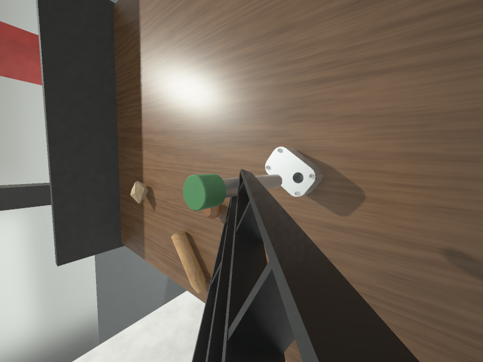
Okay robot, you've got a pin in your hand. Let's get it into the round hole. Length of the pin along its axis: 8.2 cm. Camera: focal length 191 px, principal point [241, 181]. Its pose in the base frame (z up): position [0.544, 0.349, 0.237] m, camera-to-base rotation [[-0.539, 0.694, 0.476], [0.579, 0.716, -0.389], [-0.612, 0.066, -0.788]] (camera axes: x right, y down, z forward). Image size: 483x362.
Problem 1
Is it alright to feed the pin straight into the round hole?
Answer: Yes. It's lined up and straight, so slide it straight in.

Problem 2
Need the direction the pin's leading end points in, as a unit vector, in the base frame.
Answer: [0.00, 0.00, -1.00]

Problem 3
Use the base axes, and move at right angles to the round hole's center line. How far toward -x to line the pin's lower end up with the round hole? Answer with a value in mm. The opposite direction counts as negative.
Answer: 0

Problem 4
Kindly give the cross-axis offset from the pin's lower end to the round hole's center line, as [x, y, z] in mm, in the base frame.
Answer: [-0.1, 0.0, 0.0]

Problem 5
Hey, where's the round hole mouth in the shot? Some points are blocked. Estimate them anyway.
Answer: [298, 177]

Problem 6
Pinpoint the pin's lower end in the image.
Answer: [276, 180]

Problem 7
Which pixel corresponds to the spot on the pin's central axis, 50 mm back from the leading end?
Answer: [237, 186]

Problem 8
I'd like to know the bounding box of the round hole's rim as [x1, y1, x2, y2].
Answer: [292, 172, 303, 183]

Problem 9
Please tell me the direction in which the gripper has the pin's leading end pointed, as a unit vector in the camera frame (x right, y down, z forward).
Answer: [0.61, -0.07, 0.79]

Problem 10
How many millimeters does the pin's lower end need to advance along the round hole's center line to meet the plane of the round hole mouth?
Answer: Can't tell exactly at this size: about 41 to 62 mm. A closer look would settle it.

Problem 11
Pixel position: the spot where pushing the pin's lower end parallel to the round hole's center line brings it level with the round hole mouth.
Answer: [297, 177]

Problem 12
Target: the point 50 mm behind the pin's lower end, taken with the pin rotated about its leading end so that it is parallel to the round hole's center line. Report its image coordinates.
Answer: [237, 186]

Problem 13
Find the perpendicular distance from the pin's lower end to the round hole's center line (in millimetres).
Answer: 0 mm
